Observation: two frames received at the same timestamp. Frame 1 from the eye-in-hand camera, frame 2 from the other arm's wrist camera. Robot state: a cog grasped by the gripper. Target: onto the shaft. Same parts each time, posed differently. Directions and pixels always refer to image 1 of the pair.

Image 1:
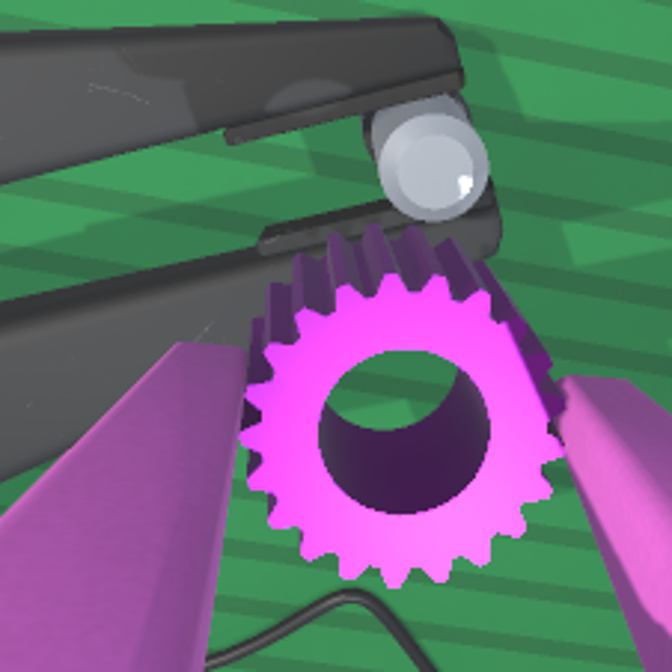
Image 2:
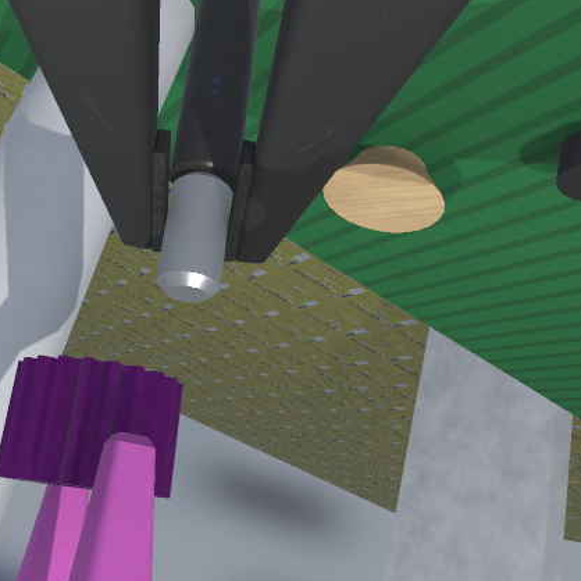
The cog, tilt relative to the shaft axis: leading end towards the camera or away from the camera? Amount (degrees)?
1.3° away

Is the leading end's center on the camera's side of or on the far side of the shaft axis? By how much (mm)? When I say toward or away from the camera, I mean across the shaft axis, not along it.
11.9 mm to the far side

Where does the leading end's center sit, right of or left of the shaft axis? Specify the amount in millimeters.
9.9 mm left

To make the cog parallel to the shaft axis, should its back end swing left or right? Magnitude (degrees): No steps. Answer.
2.7° left
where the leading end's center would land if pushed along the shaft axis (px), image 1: [375, 291]
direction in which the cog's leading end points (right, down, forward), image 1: [-0.05, -0.12, 0.99]

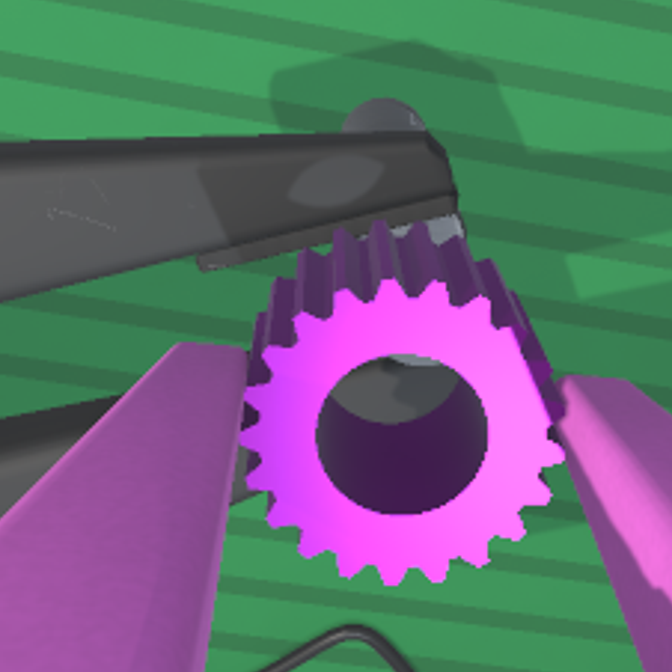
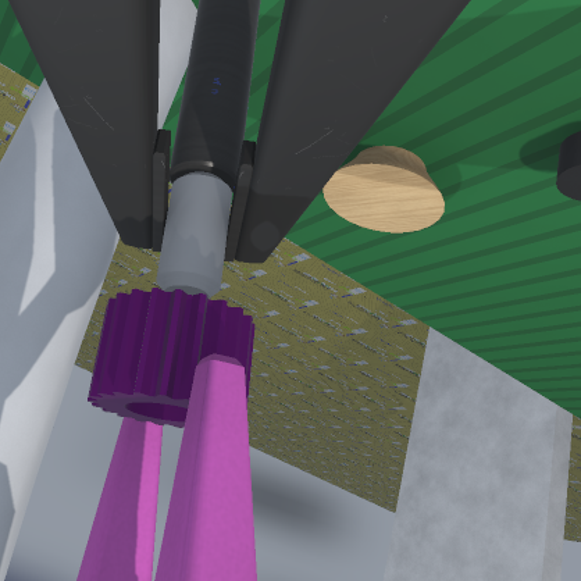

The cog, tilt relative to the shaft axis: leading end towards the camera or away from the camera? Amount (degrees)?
0.0°

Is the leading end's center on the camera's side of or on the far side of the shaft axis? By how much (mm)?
0.8 mm to the far side

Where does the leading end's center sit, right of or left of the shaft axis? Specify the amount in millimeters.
4.2 mm left

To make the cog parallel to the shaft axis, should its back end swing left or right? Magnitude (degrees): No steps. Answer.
0.0°
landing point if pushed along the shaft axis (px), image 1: [387, 330]
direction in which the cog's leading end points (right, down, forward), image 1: [-0.01, -0.17, 0.99]

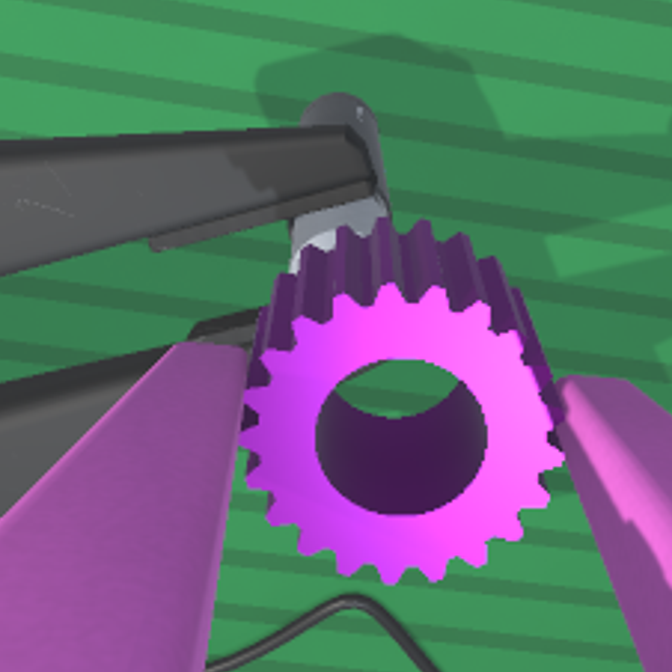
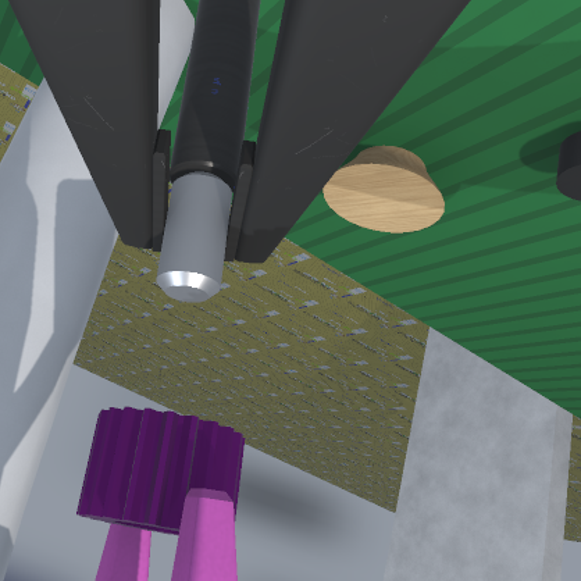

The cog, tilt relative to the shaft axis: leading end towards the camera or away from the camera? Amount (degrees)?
1.8° towards

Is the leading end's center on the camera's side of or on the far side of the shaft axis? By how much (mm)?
1.9 mm to the camera's side

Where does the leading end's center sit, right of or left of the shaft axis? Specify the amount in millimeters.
5.2 mm right

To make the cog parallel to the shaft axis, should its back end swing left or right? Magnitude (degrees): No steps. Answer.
1.0° right
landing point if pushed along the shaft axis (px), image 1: [383, 267]
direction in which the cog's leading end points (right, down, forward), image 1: [0.02, -0.21, 0.98]

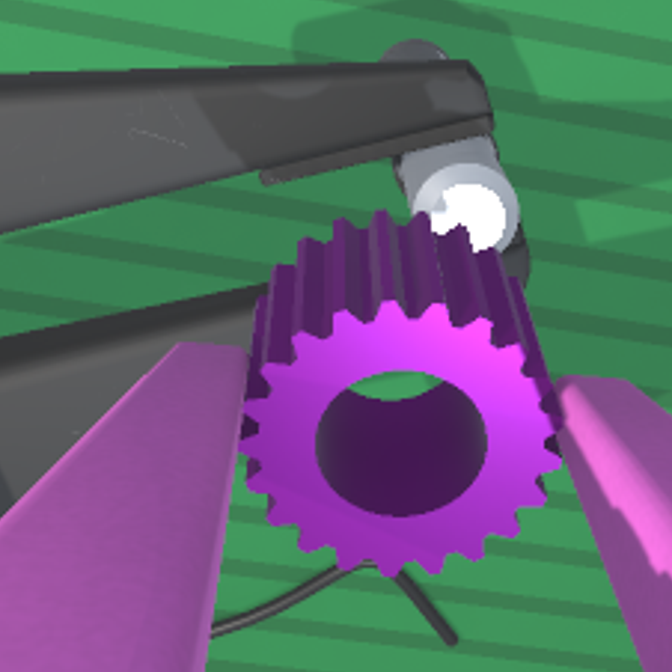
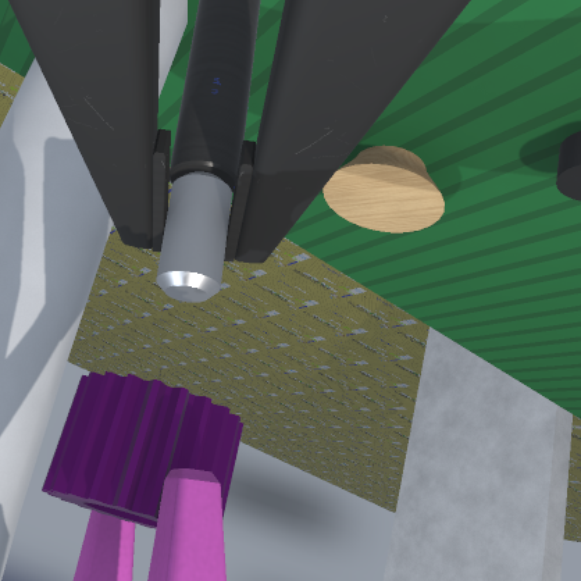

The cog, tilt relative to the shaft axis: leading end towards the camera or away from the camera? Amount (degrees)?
7.1° towards

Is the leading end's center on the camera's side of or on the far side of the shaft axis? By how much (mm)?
1.6 mm to the far side

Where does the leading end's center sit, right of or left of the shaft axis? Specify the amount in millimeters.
10.9 mm left

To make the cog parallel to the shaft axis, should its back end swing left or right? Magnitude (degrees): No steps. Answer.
2.1° right
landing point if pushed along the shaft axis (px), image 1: [380, 254]
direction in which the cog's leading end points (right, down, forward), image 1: [0.00, -0.32, 0.95]

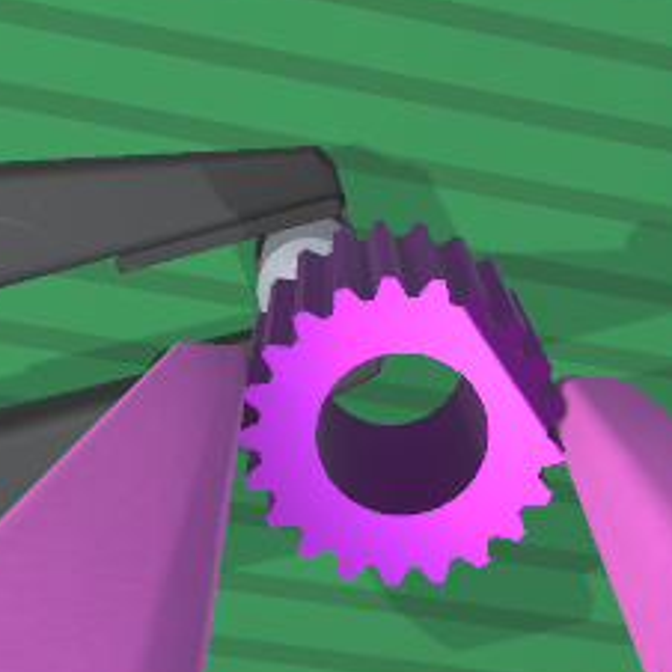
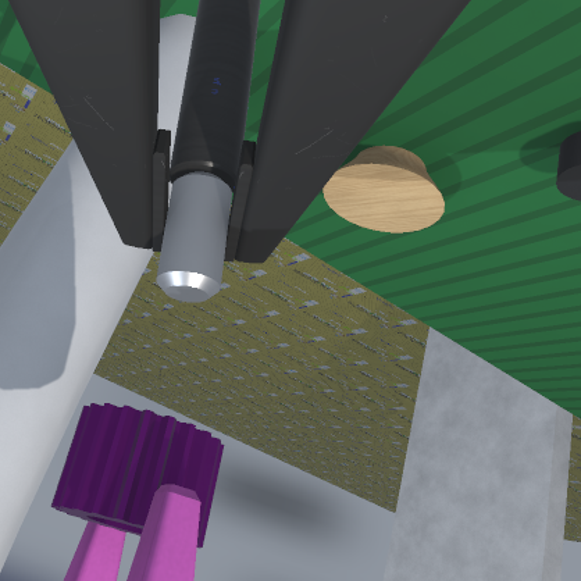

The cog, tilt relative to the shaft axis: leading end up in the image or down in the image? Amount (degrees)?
6.7° up

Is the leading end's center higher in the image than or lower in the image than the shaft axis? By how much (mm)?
0.8 mm lower

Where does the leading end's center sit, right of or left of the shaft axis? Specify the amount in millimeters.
7.5 mm right

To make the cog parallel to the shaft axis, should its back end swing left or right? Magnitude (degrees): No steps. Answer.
1.4° right
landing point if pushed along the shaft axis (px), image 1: [373, 299]
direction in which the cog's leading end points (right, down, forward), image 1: [-0.01, -0.16, 0.99]

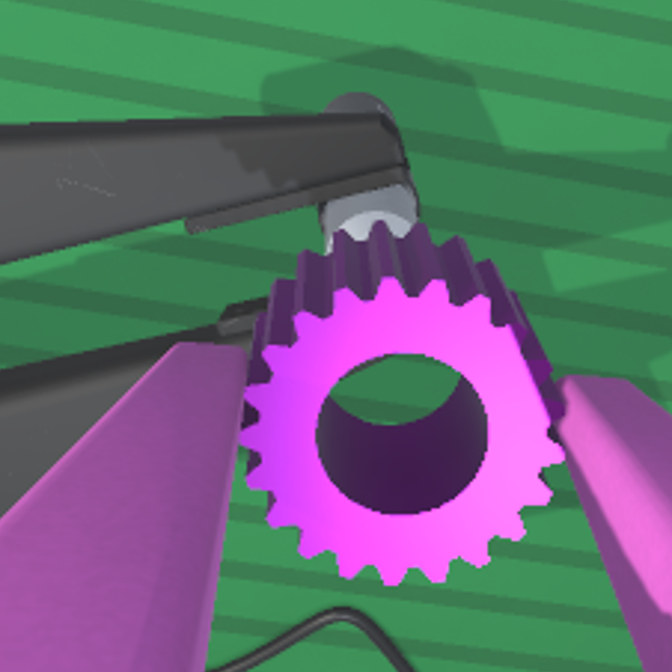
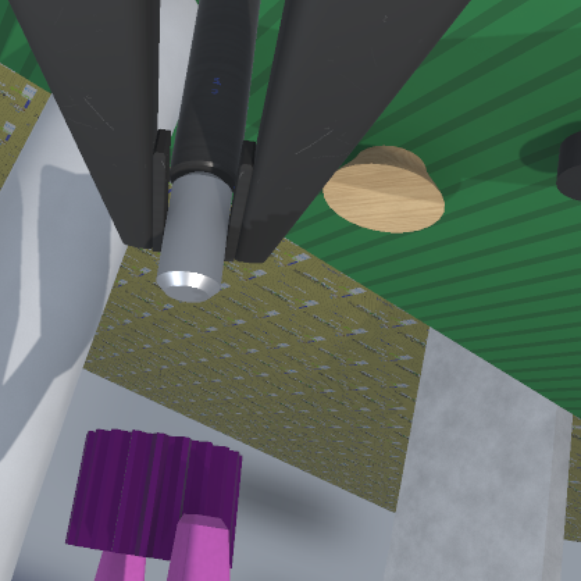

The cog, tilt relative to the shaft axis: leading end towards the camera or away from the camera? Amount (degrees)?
0.0°

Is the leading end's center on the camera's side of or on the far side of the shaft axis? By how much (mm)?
0.0 mm

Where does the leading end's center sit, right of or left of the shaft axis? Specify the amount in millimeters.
0.0 mm

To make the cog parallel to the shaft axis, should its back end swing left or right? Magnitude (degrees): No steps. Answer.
0.0°
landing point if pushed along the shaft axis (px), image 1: [377, 265]
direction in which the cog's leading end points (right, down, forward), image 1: [-0.01, -0.16, 0.99]
